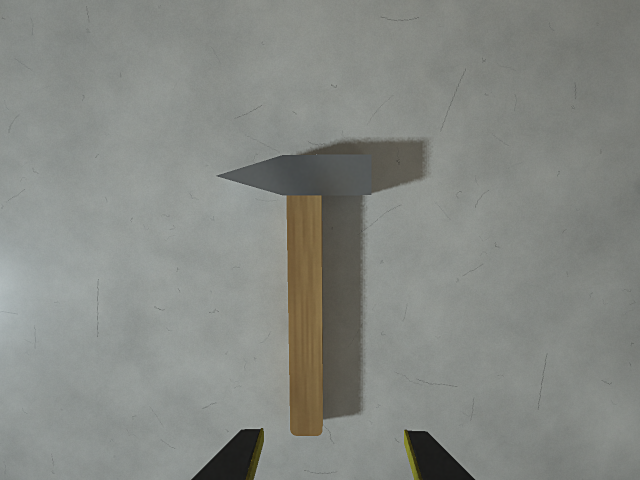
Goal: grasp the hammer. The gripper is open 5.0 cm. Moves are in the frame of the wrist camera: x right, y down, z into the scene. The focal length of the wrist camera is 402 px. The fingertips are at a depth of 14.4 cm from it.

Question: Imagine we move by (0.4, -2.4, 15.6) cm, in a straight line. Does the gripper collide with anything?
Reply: Yes

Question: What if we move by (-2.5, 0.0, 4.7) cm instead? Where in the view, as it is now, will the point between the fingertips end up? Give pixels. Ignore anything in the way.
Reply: (278, 387)

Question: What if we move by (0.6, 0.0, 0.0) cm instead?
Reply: (351, 435)

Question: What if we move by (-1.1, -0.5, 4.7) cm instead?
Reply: (306, 377)

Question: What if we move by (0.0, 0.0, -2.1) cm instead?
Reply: (335, 468)

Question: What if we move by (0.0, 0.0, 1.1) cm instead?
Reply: (332, 421)
